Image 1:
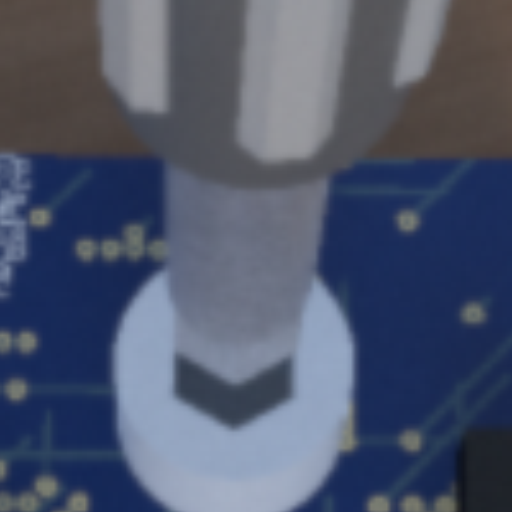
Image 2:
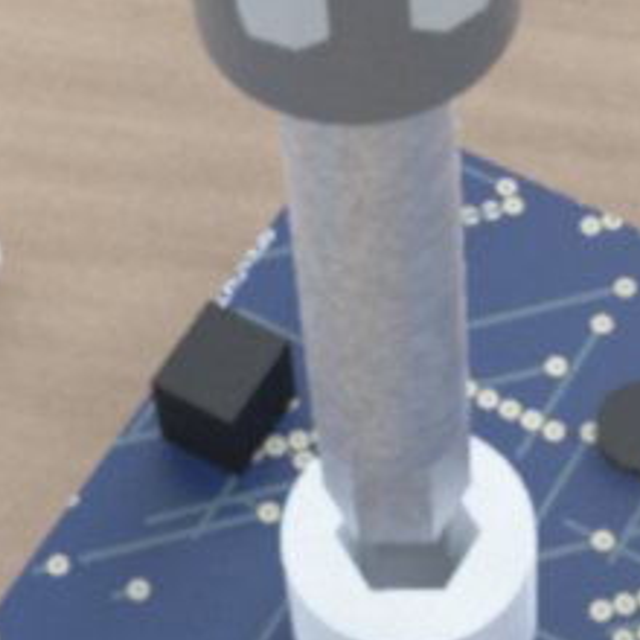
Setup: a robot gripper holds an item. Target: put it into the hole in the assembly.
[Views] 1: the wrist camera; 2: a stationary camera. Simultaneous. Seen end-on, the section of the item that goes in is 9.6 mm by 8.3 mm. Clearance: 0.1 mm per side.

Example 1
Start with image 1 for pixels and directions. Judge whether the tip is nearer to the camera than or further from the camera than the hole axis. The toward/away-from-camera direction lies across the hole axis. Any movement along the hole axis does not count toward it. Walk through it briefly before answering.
Image 1: tip at [235, 318], hole at [234, 362]
Image 2: tip at [397, 488], hole at [407, 532]
Let g be the gap along the axis, d the offset away from image 1's camera, and s the offset to the right in image 1
s ≈ -0.1 mm
In image 1 it looks 2.9 mm out along the axis: 0.29 g + 0.96 d = 2.9
In image 2 it looks 2.8 mm out along the axis: 0.47 g - 0.71 d + 0.53 s = 2.8
Solving: g = 7.3 mm, d = 0.8 mm
So: further
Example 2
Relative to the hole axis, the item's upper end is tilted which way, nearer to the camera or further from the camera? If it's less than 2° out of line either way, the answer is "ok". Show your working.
If it were straight, the item would be seen about 18° from end-on
It's seen about 17° from end-on
Its upper end leans 18 - 17 = 1° nearer to the camera, so its tip points further from the camera
So: ok
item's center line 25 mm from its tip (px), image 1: [246, 198]
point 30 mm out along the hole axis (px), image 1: [242, 218]
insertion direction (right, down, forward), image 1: [-0.03, 0.45, 0.89]
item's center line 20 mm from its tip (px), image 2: [383, 319]
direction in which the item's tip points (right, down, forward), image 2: [0.05, 0.61, 0.79]
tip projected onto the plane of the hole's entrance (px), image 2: [402, 542]
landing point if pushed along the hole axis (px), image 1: [234, 350]
